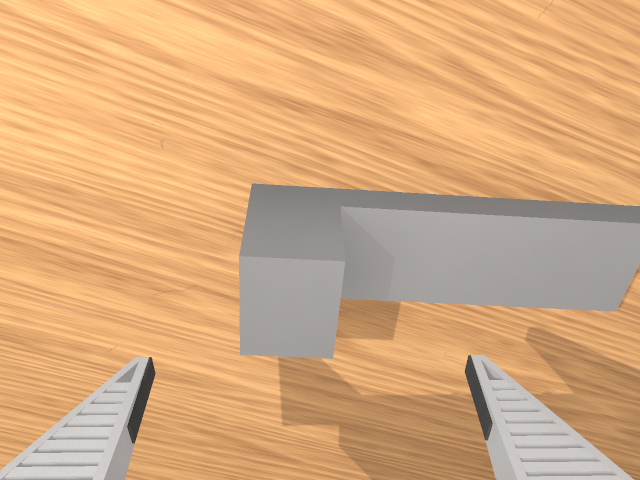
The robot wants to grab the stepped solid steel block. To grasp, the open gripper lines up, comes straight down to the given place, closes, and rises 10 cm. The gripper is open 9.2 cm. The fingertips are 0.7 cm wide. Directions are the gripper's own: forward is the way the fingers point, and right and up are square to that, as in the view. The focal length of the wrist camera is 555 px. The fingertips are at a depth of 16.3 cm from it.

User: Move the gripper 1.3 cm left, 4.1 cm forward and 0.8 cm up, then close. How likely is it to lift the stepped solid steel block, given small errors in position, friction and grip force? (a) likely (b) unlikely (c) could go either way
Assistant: a
